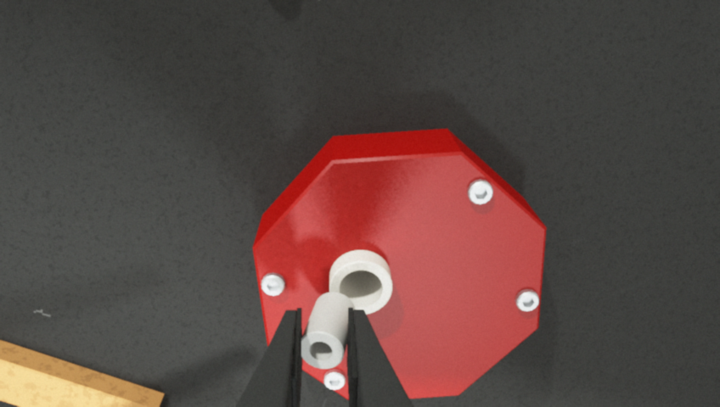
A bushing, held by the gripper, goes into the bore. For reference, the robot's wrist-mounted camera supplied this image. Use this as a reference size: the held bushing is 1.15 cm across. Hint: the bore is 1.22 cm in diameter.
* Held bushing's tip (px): [335, 309]
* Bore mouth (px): [360, 289]
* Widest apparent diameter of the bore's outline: 44 px
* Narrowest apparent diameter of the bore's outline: 37 px
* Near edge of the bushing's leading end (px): [334, 292]
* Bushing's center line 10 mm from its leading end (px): [327, 331]
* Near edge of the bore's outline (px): [360, 270]
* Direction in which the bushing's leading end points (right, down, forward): [0.15, -0.39, 0.91]
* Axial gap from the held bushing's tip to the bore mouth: 2.4 mm
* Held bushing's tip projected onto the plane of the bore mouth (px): [335, 304]
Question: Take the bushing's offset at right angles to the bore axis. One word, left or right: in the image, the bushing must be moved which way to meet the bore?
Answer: right
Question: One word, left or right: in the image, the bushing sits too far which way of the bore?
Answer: left
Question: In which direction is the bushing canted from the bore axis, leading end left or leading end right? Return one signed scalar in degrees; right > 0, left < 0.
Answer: 11
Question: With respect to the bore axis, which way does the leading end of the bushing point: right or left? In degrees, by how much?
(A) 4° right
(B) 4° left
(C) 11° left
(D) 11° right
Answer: D
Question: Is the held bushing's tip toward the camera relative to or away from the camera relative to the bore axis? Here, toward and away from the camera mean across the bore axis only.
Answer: Away
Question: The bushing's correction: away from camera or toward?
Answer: Toward the camera.
